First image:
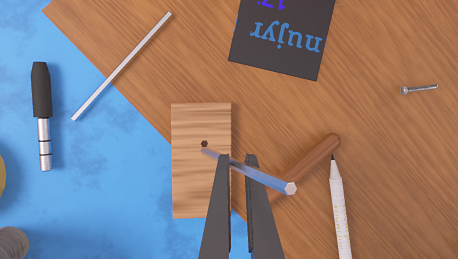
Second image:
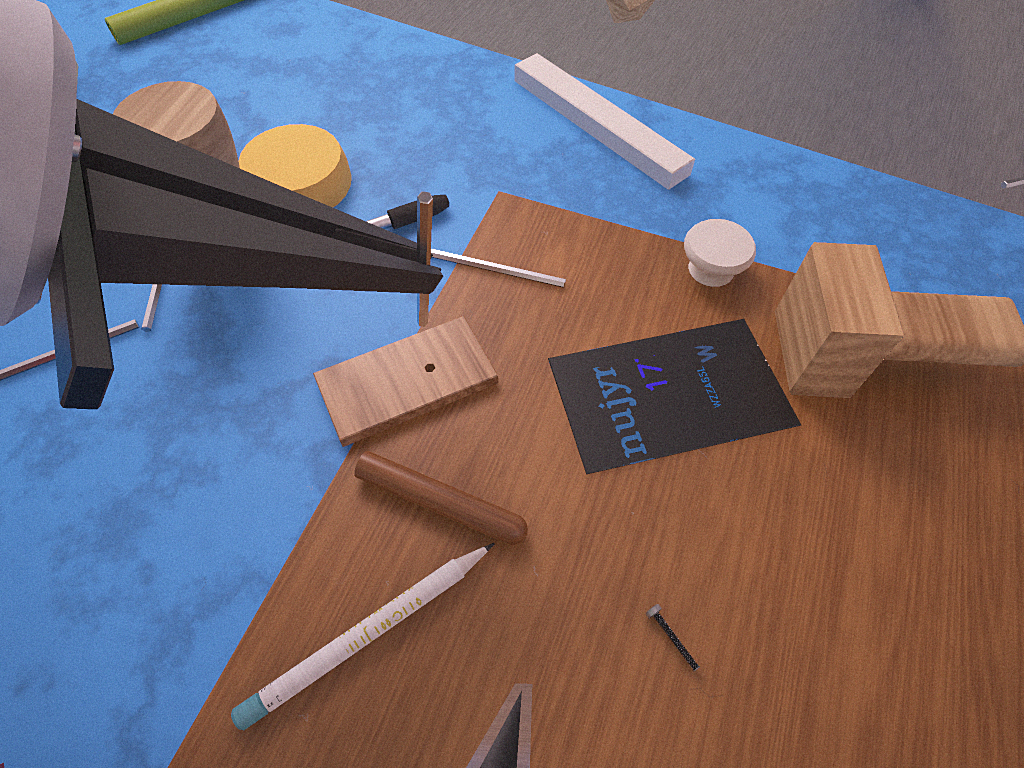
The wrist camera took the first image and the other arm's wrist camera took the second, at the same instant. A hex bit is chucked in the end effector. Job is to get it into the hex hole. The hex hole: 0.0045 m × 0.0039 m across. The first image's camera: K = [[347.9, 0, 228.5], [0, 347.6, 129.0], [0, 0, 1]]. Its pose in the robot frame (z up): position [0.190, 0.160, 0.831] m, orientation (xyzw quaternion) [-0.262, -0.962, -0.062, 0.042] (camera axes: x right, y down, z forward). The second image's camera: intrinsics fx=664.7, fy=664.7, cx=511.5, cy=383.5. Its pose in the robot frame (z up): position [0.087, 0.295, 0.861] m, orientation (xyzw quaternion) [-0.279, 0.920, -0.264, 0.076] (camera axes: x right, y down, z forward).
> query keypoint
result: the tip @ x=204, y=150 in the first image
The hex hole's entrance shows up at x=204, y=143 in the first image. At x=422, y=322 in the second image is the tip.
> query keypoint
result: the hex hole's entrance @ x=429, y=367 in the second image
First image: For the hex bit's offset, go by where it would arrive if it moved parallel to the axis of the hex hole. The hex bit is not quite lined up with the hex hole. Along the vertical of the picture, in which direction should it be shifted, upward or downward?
Downward
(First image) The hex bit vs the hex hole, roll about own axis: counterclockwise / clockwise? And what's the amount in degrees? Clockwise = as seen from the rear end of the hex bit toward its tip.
Can't tell exactly from this view: somewhere between 21.0 degrees clockwise and 7.0 degrees counterclockwise. A closer look or another angle would help.
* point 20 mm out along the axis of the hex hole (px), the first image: x=206, y=149
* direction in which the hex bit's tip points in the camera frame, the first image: [-0.37, -0.08, 0.93]
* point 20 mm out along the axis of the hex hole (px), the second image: x=424, y=339
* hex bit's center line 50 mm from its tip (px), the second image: x=423, y=255
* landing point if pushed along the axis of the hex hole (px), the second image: x=429, y=364
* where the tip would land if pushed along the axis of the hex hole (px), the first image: x=202, y=142
